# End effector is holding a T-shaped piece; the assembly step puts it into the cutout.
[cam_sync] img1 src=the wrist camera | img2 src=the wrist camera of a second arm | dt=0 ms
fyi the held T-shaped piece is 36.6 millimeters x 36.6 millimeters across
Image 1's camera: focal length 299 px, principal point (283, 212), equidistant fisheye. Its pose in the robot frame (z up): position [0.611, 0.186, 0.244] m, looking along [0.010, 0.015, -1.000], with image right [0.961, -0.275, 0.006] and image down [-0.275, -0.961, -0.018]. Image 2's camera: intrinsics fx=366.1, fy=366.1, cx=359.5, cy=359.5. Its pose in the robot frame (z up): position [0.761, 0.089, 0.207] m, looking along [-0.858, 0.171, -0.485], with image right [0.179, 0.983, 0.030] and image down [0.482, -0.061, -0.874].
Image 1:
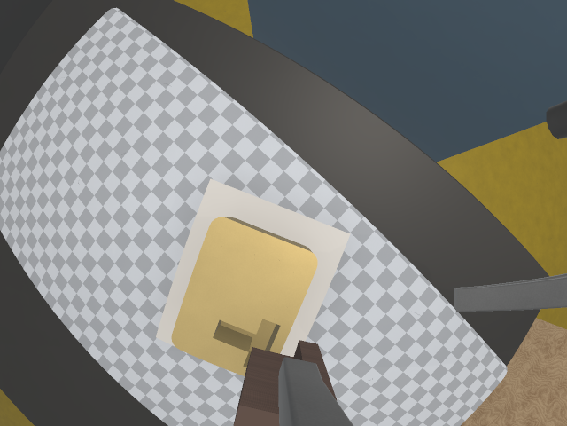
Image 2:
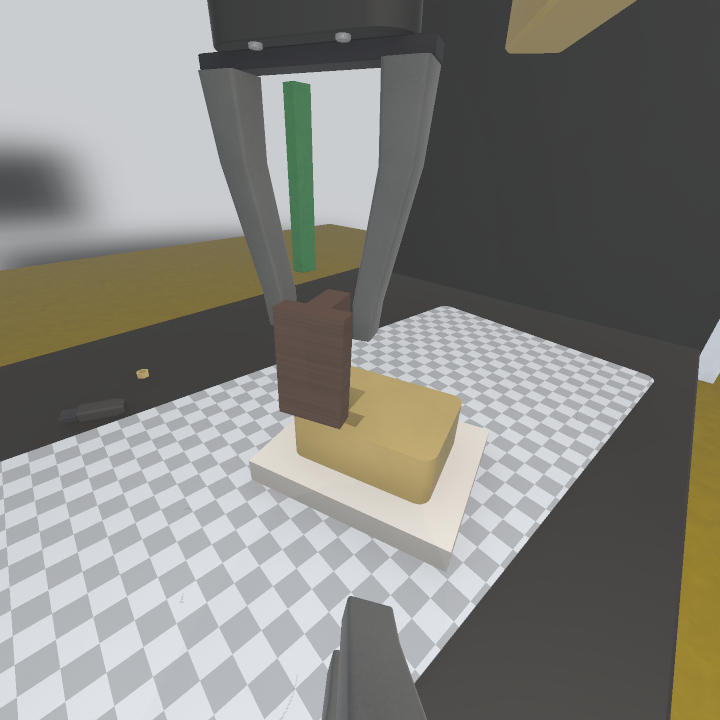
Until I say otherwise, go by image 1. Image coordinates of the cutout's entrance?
(242, 339)

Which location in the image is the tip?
(279, 364)

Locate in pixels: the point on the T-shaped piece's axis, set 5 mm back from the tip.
(279, 367)

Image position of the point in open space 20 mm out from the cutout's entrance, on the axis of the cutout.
(238, 353)

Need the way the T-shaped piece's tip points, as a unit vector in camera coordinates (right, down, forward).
[-0.01, 0.04, 1.00]

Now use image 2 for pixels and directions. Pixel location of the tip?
(323, 401)

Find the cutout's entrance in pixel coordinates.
(343, 402)

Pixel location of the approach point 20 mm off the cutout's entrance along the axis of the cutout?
(344, 376)

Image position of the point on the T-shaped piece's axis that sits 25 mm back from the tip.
(323, 365)

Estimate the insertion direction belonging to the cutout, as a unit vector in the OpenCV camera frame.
[-0.03, 0.87, 0.49]

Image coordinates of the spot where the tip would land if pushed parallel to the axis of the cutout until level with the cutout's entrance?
(324, 423)

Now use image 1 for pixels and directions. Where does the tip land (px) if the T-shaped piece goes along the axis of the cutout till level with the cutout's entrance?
(279, 352)

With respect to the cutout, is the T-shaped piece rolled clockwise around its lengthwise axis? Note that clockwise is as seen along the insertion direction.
No

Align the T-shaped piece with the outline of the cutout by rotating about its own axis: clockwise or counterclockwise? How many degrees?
6° clockwise

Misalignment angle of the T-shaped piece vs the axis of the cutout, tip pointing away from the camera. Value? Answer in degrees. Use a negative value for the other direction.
2

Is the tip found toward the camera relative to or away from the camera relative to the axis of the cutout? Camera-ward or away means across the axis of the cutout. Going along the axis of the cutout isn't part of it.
Away
